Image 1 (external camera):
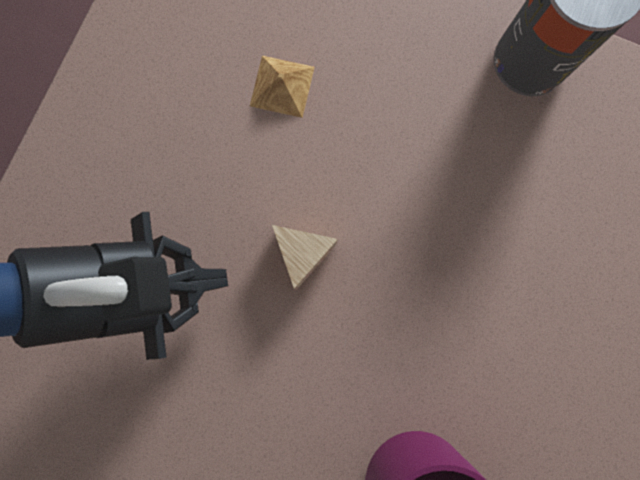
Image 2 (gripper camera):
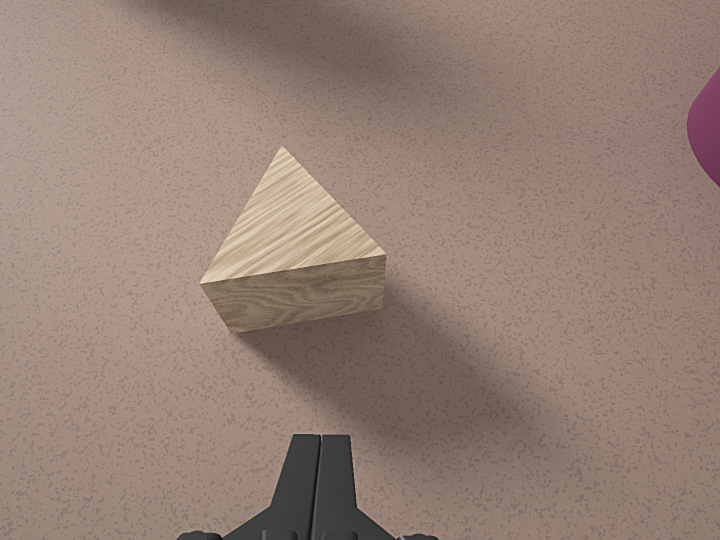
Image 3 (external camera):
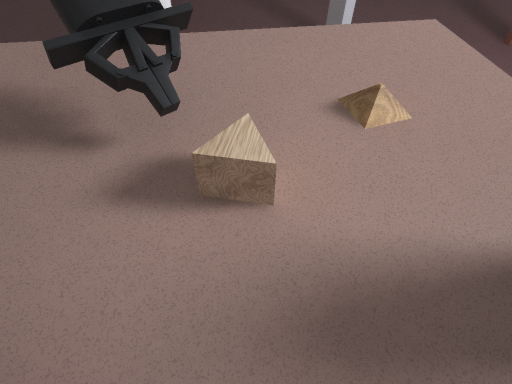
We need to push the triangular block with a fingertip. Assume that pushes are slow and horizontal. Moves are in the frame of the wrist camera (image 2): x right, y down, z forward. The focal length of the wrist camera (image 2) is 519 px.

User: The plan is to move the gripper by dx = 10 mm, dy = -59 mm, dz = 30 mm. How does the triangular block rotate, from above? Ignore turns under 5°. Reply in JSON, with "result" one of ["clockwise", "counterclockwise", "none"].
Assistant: {"result": "counterclockwise"}
